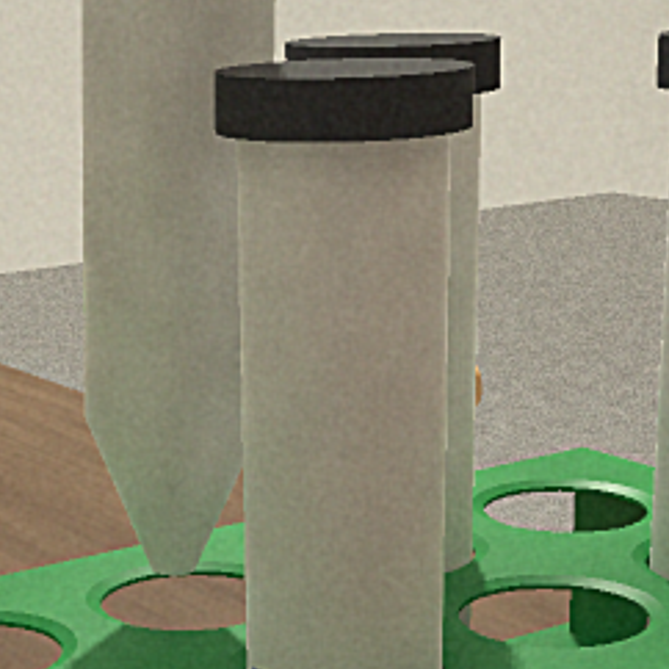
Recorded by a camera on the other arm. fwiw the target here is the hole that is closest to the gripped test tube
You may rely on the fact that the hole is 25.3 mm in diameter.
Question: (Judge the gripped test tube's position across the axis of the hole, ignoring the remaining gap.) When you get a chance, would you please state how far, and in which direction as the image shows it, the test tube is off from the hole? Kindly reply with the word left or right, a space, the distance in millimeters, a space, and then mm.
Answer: left 2.3 mm
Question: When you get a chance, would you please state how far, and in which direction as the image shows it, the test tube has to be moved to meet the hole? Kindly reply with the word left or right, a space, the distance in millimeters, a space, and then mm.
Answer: right 2.3 mm
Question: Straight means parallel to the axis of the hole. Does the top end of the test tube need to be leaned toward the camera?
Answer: No
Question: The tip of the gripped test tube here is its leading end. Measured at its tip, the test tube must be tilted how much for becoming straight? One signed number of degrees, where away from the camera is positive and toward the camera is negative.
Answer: -2°
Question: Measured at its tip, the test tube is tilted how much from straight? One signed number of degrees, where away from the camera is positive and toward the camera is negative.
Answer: +2°
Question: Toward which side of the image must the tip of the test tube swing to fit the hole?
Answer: Right
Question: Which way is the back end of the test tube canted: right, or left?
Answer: It's canted right.
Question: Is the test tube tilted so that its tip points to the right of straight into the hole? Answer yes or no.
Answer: no
